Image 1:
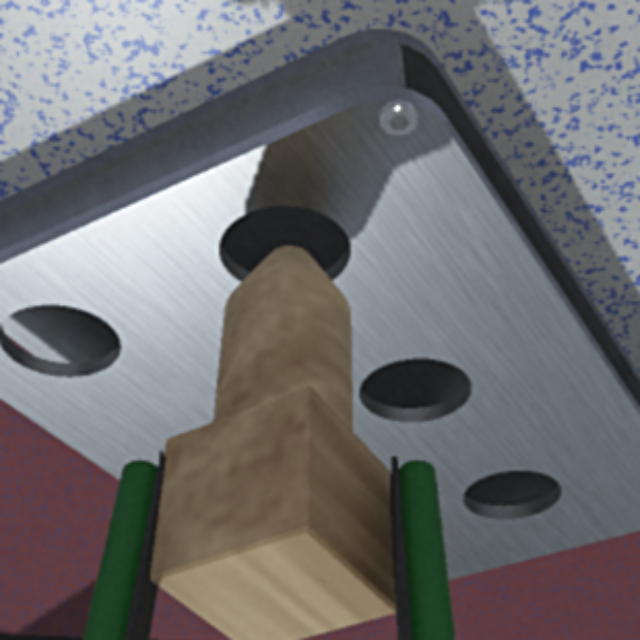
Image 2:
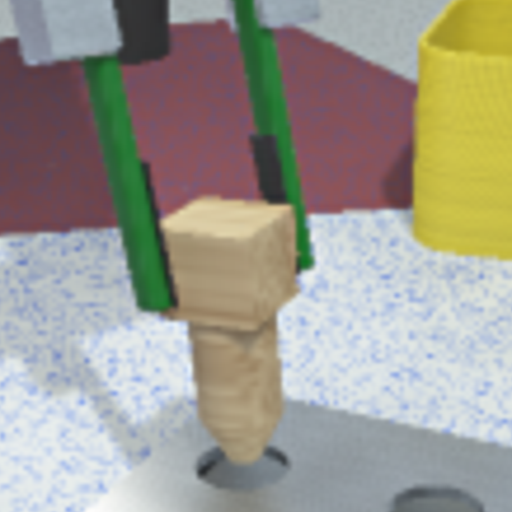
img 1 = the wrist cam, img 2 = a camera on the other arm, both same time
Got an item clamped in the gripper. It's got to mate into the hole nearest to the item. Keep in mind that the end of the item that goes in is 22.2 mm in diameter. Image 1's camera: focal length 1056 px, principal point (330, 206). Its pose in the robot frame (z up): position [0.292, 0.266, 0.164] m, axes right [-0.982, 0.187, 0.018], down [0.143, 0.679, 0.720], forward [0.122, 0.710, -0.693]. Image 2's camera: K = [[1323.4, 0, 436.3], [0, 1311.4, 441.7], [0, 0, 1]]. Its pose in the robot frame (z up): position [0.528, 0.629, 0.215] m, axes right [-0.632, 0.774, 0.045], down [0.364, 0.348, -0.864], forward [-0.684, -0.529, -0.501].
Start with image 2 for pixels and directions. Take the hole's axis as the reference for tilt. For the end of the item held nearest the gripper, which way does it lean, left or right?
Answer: left
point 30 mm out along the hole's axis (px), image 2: (239, 363)
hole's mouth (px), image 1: (285, 251)
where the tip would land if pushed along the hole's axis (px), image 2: (245, 464)
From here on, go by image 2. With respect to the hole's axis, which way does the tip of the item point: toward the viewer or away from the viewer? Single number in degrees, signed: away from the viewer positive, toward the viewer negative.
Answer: -3
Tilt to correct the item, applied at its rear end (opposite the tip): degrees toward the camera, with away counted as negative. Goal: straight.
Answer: 3°
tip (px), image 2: (245, 456)
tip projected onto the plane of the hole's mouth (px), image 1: (289, 251)
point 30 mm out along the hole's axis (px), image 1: (282, 387)
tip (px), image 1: (289, 261)
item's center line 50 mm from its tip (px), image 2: (228, 276)
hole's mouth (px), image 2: (242, 465)
